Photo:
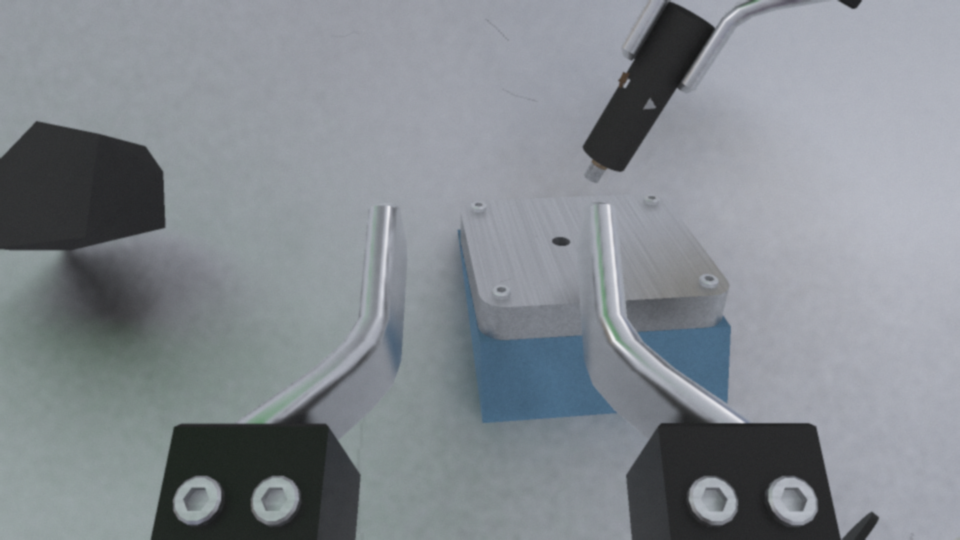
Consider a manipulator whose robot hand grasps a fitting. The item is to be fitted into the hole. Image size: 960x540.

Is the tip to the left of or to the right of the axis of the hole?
Right

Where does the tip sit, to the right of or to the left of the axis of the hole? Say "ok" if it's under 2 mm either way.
Right

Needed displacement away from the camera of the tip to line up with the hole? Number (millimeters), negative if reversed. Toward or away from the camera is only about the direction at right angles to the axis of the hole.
-2.3

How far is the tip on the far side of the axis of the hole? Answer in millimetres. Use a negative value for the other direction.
2.3

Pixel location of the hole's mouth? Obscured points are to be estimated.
[561, 241]

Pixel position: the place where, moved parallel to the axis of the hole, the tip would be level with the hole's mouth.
[584, 239]

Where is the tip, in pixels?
[590, 178]

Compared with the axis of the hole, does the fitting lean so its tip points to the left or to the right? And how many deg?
24° left

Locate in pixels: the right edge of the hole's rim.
[570, 242]
